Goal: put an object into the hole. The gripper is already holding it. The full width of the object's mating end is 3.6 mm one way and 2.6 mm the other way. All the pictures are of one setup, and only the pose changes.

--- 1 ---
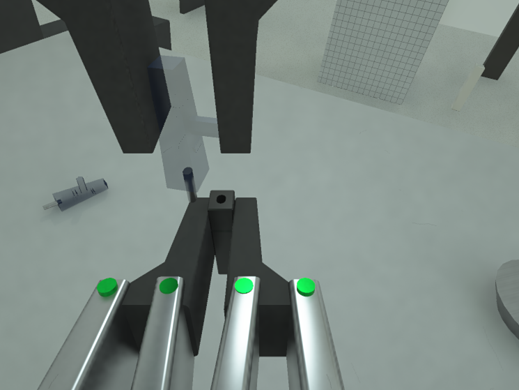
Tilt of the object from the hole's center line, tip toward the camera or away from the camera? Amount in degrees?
0.5° toward
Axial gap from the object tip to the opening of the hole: 0.000 m

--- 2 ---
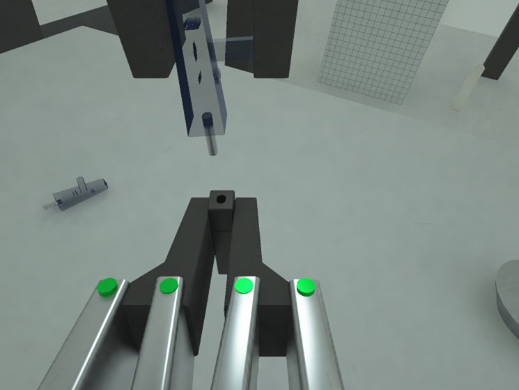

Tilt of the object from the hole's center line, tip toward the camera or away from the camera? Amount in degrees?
3.1° toward

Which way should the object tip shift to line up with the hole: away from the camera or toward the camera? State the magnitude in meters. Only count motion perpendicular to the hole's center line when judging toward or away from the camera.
0.001 m toward
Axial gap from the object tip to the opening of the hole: 0.019 m

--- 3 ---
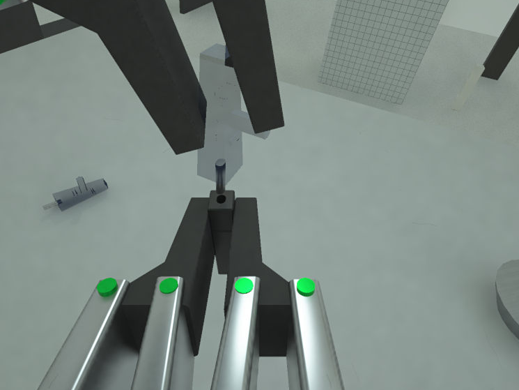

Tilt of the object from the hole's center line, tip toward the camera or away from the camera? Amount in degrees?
1.3° away

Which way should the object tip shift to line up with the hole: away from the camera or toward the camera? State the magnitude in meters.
0.001 m toward
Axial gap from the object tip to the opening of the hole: 0.003 m

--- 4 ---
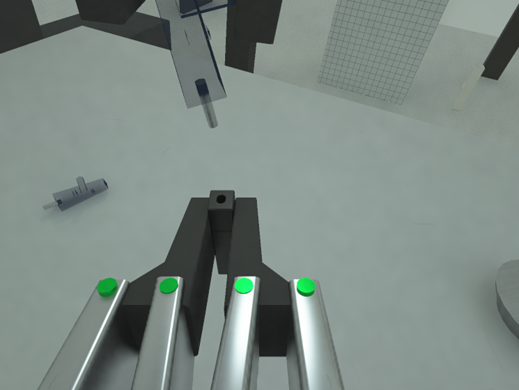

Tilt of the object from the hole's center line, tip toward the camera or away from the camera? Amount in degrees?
1.9° toward

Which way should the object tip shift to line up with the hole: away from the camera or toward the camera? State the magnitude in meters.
0.001 m away
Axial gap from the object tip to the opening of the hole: 0.030 m

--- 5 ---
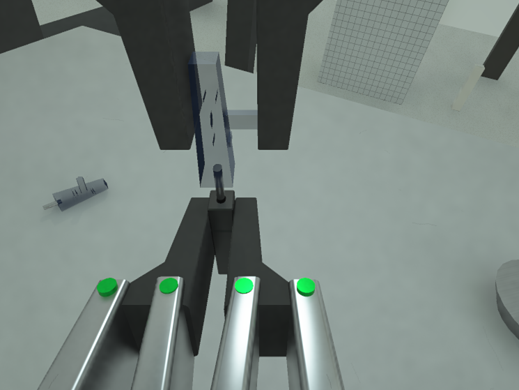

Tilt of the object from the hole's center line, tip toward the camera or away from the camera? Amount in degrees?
0.0°

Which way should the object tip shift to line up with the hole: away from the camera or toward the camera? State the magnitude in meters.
0.000 m
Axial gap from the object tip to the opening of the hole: 0.001 m

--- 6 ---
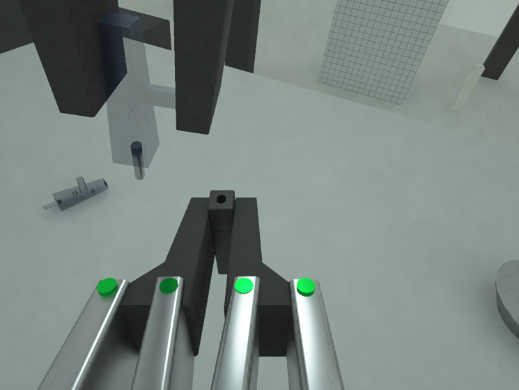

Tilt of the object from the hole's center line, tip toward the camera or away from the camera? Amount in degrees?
3.3° away
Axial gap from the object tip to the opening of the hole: 0.010 m

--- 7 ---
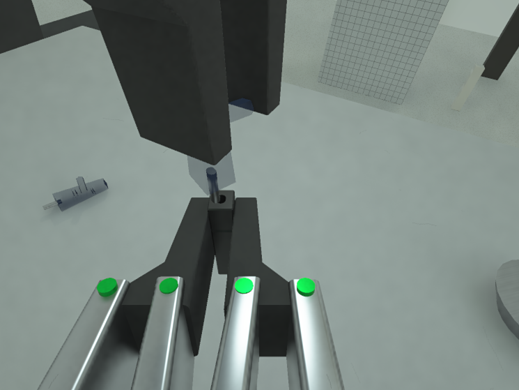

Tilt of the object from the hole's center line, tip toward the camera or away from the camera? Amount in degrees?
0.0°

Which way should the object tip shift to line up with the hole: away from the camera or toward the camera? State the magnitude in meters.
0.002 m away
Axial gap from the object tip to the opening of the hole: 0.002 m

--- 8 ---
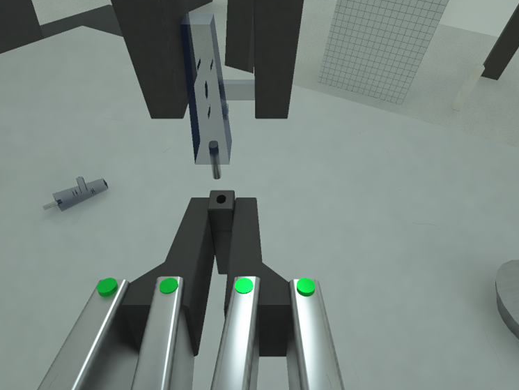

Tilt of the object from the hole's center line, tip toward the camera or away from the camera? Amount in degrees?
0.0°

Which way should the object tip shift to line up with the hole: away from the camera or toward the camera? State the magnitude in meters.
0.001 m toward
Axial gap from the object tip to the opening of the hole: 0.009 m
